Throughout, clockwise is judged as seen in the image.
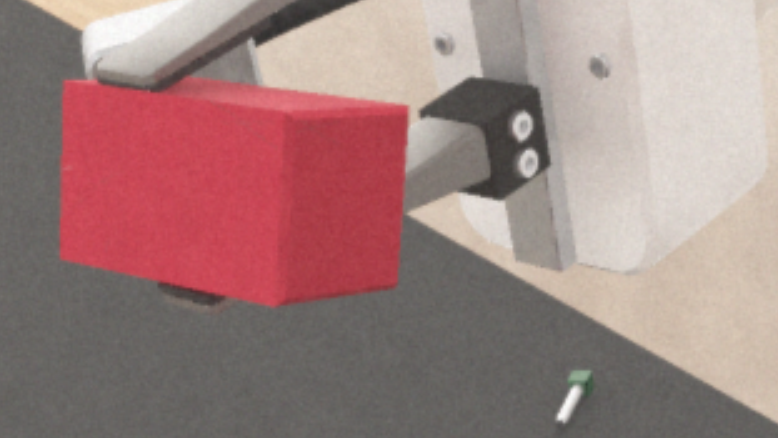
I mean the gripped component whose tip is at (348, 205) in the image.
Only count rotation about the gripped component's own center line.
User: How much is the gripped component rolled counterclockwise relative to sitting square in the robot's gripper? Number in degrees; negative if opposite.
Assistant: -23.6

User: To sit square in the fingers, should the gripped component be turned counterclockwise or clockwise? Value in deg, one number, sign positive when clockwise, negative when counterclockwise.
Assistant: -23.6
